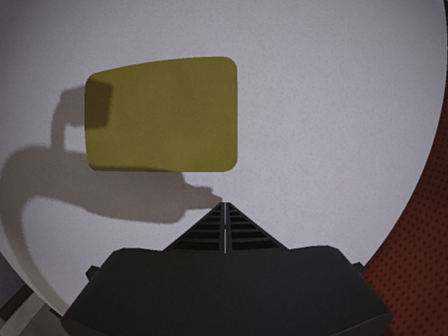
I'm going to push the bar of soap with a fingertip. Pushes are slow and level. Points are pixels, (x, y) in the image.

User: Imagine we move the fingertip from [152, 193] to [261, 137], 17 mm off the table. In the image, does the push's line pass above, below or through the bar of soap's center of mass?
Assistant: Below it

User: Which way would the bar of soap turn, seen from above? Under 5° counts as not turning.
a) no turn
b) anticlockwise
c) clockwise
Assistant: b
